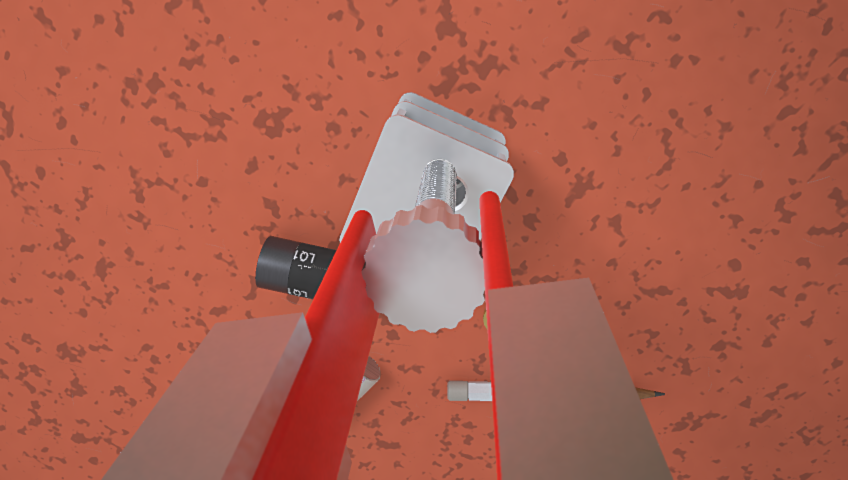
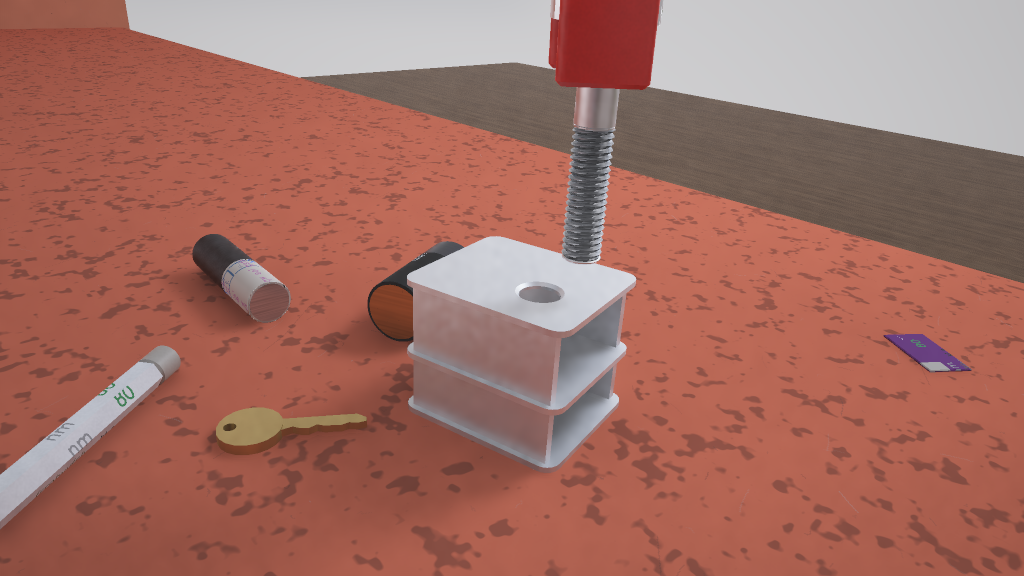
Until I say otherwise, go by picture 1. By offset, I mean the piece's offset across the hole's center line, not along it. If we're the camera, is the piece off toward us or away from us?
toward us
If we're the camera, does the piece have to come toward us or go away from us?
away from us
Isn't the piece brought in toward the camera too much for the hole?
Yes
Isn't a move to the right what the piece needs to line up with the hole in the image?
Yes
